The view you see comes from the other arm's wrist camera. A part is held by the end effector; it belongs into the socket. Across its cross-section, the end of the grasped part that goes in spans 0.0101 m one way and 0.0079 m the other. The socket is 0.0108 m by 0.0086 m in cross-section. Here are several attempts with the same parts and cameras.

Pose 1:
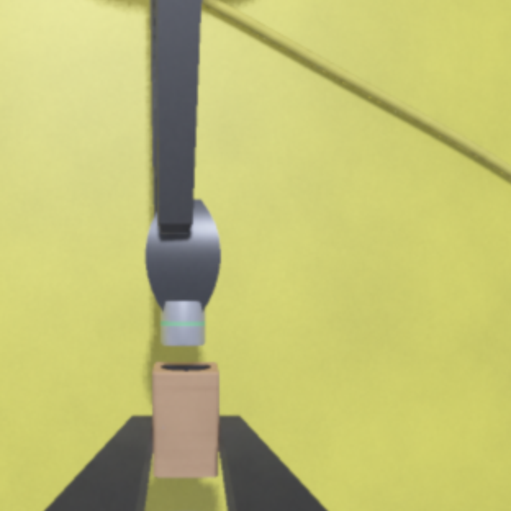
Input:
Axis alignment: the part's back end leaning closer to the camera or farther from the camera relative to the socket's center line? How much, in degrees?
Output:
5.2° farther

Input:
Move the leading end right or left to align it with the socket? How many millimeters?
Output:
0.6 mm right

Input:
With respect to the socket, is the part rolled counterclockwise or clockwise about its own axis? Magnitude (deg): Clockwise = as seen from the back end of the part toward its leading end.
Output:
1.4° clockwise

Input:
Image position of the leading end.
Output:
(183, 344)

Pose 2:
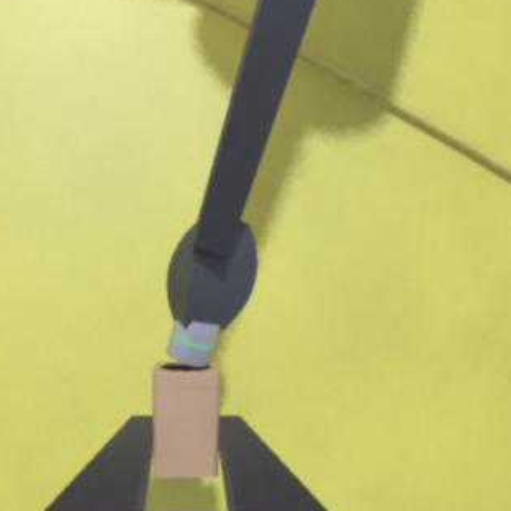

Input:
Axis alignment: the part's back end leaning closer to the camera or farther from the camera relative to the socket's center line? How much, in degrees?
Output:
8.3° closer

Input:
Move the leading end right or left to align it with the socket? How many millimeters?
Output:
0.2 mm left

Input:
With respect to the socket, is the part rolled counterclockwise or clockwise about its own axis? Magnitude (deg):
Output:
31.5° counterclockwise

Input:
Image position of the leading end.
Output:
(186, 358)

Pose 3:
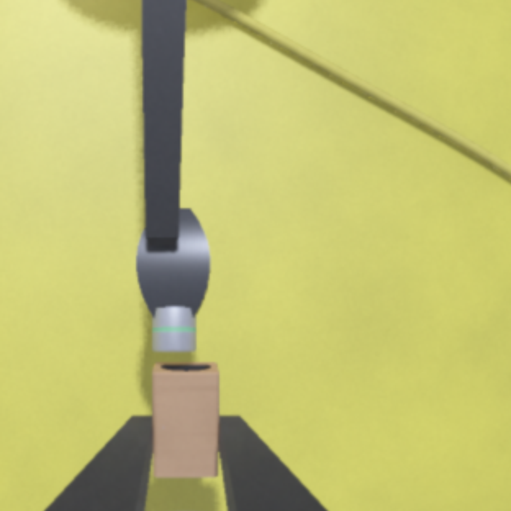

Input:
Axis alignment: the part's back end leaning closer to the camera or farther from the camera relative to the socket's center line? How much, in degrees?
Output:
9.8° farther

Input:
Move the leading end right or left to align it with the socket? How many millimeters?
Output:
2.6 mm right

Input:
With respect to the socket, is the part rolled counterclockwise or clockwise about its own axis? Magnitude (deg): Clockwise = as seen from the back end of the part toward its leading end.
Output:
1.8° clockwise

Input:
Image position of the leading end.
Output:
(174, 351)

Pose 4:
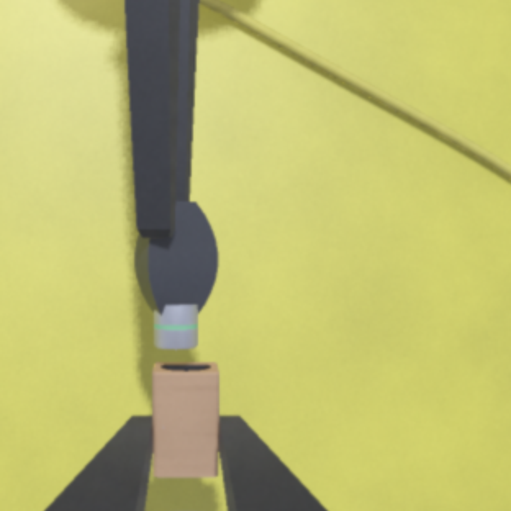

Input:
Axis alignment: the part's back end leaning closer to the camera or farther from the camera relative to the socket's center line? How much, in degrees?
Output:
0.0°

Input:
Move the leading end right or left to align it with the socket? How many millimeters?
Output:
2.2 mm right

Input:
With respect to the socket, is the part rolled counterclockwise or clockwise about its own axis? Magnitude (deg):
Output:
21.7° counterclockwise

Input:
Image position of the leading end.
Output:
(176, 346)

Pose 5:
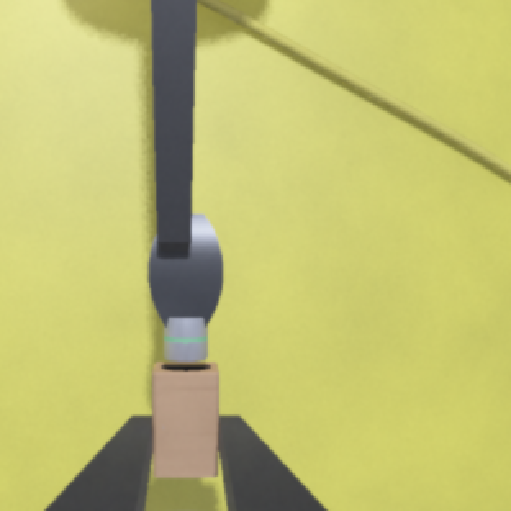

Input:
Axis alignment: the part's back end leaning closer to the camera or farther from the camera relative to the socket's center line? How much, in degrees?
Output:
0.0°

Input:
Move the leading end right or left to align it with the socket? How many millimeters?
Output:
0.0 mm

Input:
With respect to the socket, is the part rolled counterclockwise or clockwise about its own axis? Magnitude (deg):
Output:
0.0°

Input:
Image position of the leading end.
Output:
(185, 358)

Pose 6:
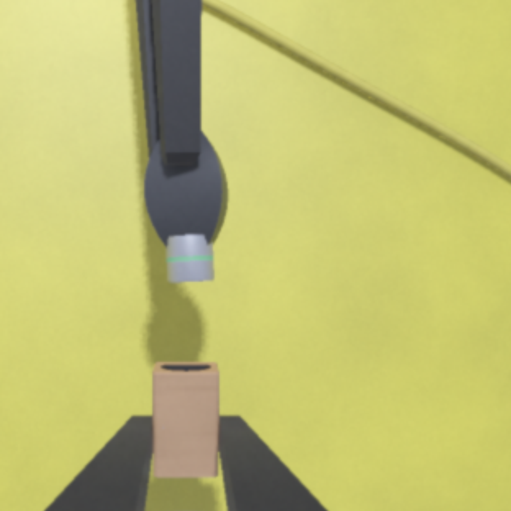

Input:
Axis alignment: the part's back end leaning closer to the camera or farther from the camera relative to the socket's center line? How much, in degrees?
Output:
3.2° farther

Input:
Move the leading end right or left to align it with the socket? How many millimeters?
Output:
1.1 mm left

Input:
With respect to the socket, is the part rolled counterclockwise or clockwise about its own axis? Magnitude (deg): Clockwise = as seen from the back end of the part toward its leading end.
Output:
11.1° clockwise

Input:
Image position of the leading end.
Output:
(191, 281)

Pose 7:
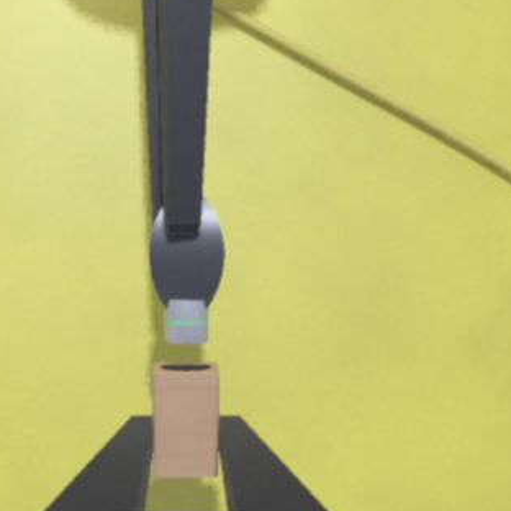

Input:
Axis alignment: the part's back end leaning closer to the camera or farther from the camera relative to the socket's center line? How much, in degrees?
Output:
0.2° farther

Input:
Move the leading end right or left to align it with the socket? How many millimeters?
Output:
0.1 mm left

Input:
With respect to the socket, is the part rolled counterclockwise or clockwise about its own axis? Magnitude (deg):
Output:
0.0°

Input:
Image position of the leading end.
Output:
(186, 341)

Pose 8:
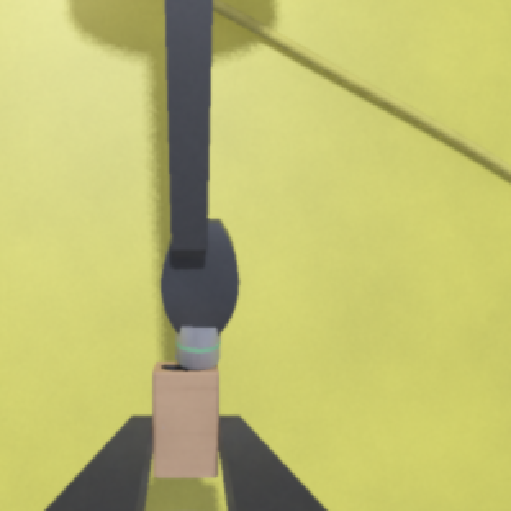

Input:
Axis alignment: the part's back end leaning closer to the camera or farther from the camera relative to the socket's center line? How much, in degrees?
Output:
16.8° closer

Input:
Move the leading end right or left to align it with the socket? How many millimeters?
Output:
2.7 mm left

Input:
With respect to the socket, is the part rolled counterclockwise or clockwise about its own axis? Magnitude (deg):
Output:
1.1° clockwise

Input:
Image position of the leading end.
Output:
(197, 360)
